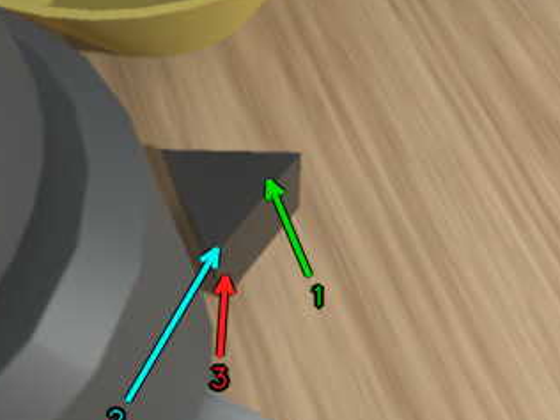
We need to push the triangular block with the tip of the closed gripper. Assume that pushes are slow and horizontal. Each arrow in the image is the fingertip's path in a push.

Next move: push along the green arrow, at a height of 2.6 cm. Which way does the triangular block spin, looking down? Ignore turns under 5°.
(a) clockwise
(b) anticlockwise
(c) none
b
